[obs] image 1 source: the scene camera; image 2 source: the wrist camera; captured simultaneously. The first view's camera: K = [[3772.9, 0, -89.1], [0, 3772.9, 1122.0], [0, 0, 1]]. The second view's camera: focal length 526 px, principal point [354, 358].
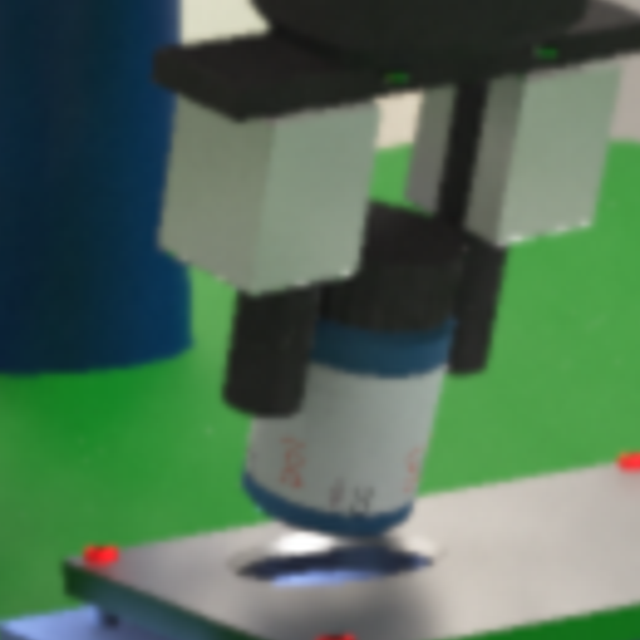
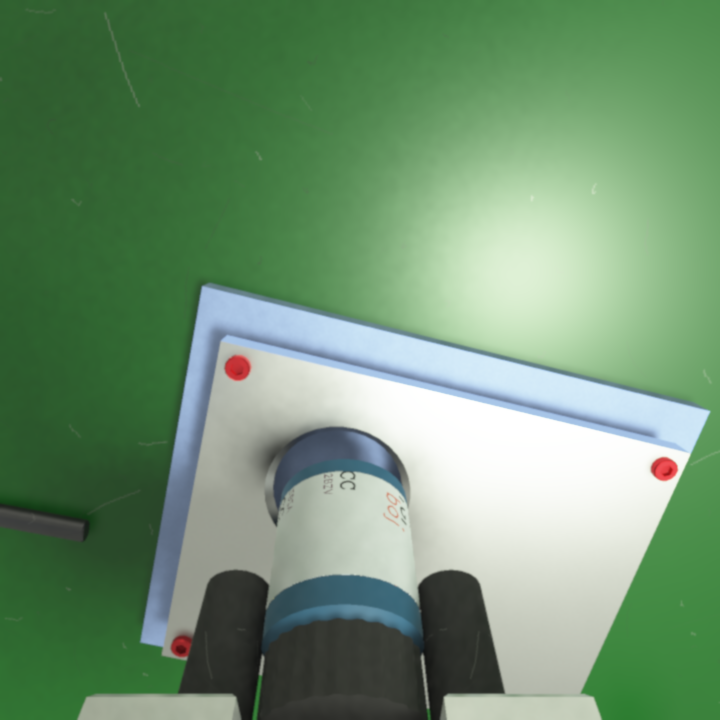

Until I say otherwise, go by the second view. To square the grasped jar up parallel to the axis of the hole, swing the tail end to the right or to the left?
left
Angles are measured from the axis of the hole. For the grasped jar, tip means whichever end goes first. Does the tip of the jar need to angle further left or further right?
Further right
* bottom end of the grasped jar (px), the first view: [325, 504]
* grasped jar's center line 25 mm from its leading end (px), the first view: [352, 374]
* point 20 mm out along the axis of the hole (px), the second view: [334, 538]
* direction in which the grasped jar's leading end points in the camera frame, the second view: [-0.01, -0.56, 0.83]
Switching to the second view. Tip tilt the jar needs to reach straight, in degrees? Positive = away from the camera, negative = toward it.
+19°
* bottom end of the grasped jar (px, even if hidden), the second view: [343, 497]
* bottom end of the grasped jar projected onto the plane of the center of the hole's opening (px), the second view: [344, 480]
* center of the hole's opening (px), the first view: [334, 557]
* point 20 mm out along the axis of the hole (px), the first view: [330, 446]
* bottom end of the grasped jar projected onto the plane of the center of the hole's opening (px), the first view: [327, 552]
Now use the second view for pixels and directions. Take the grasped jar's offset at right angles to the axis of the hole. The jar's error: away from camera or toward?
Toward the camera.
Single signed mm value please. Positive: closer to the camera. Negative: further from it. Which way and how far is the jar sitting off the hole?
4
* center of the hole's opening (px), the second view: [337, 494]
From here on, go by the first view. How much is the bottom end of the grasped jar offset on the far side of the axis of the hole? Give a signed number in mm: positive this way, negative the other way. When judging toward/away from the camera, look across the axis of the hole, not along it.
4
